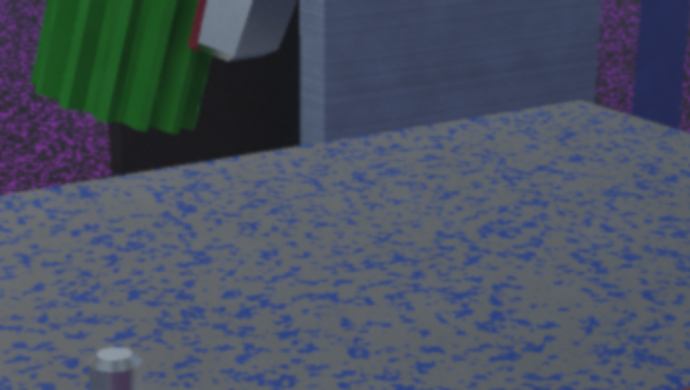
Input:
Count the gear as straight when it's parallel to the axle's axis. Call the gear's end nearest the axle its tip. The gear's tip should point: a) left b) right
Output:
b
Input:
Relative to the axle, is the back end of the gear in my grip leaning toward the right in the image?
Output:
Yes
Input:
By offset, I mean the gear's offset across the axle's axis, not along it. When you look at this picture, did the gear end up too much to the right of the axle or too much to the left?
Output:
right
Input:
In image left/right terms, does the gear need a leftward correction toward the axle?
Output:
Yes
